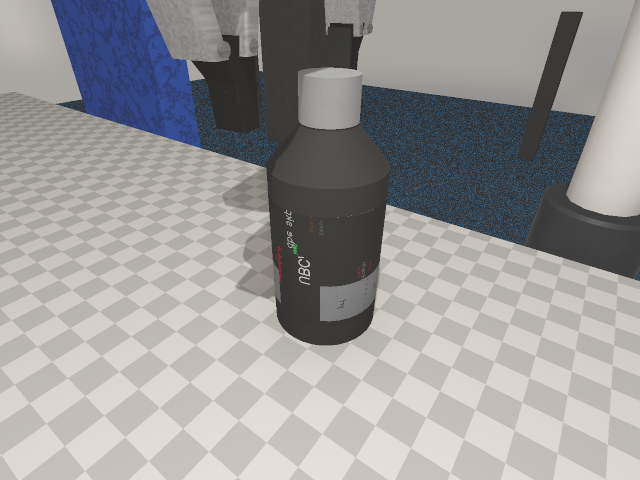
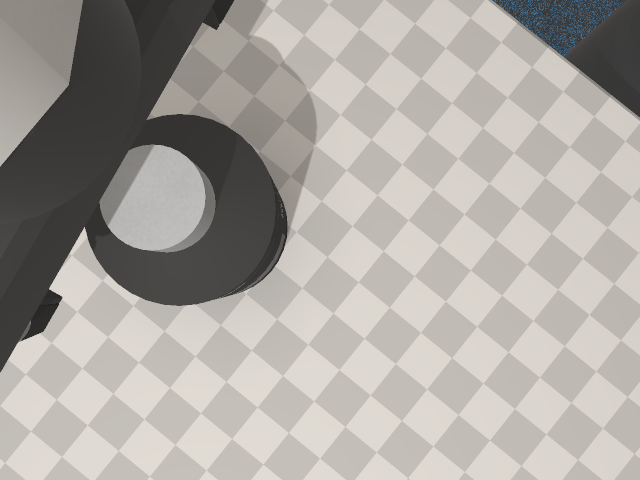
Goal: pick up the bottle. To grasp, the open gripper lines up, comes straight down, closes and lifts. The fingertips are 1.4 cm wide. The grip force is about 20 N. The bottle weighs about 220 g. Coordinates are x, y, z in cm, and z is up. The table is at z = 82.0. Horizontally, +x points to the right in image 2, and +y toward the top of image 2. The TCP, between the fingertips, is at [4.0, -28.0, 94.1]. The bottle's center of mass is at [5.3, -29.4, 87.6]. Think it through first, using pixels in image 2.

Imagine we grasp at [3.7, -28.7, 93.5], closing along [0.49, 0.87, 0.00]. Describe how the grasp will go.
Open fingertips: [36, 308] and [186, 48]
Their height above the table: 11.5 cm
Way in: clear.
The fingers overlap it by 2.2 cm from their tips.
They meet a corner or a slope.
That's too steep for friction to hold.
Answer: It slips out as the fingers close.
